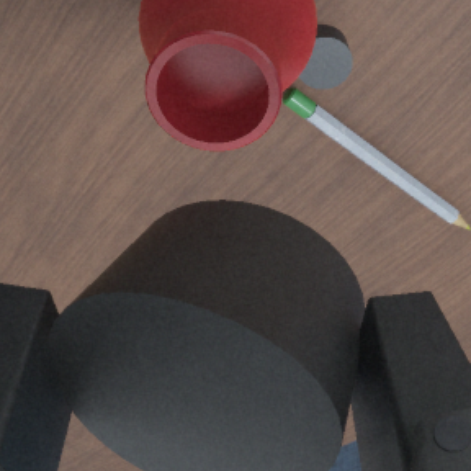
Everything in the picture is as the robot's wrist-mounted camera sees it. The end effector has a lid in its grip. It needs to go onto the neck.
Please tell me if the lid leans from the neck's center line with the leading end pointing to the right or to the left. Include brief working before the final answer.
Leading end at (241, 305)
20 mm back along its center line: (199, 384)
If it were straight, that would be at (234, 406)
The difference has a component of 38.4 px to the left
At about 7.04 px/mm, that's 38.4 / 7.04 = 5.5 mm
Its rear end leans asin(5.5 / 20) = 16° that way, so its leading end points to the right
=> Right

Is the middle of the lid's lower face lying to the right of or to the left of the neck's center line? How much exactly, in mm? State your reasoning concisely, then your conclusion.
Leading end at (241, 305), neck at (212, 96)
Gap along the axis ≈ 64.4 mm
Pushed straight on, it lands at (254, 114)
Its miss has a component of 44.2 px to the right
Scale that way ≈ 3.71 px/mm
Offset = 44.2 / 3.71 = 11.9 mm
=> 11.9 mm right

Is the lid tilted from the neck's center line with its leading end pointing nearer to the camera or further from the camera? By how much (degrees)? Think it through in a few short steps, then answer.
If it were straight, the lid would be seen about 53° from end-on
It's seen about 42° from end-on
Its rear end leans 53 - 42 = 11° nearer to the camera, so its leading end points further from the camera
=> 11 degrees further

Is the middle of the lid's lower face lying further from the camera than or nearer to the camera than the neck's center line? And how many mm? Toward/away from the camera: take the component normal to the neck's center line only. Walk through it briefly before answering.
Leading end at (241, 305), neck at (212, 96)
Gap along the axis ≈ 64.4 mm
Pushed straight on, it lands at (254, 114)
Its miss has a component of 12.7 px further from the camera
Scale that way ≈ 3.18 px/mm
Offset = 12.7 / 3.18 = 4.0 mm
=> 4.0 mm further

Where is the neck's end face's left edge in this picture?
(146, 86)

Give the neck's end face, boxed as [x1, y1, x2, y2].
[146, 34, 278, 150]
